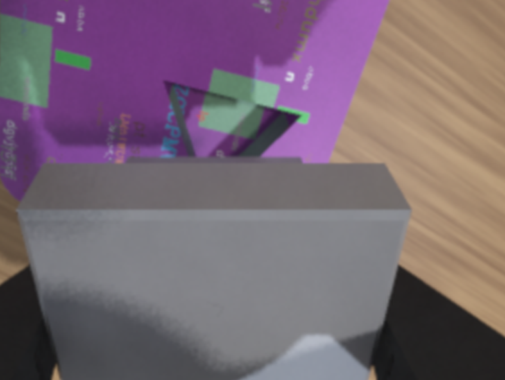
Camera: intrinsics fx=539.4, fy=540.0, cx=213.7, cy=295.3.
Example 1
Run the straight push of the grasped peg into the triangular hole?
Not yet. Swing the grasped peg's tail end 4° nearer to the camera, pivoting on its leading end. Turn it 14° clockwise, as seen from its tail end. Shift the grasped peg 2.7 mm to the right and 3.7 mm nearer to the camera. Then slide it straight in.

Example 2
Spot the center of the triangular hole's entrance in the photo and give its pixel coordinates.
(223, 138)

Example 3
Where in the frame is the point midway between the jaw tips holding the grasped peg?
(214, 266)

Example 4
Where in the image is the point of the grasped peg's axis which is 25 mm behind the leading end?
(214, 259)

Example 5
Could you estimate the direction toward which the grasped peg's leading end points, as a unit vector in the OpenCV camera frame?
[0.00, -0.62, 0.79]

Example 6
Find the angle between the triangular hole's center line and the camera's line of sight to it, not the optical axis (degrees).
18

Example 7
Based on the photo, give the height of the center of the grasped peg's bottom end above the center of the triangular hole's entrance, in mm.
32.9

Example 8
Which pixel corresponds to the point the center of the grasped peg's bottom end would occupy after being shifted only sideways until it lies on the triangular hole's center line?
(225, 184)

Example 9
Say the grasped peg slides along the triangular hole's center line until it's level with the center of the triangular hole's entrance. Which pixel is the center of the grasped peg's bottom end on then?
(214, 151)

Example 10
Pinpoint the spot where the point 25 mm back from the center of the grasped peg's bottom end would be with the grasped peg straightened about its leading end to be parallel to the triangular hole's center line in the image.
(213, 253)
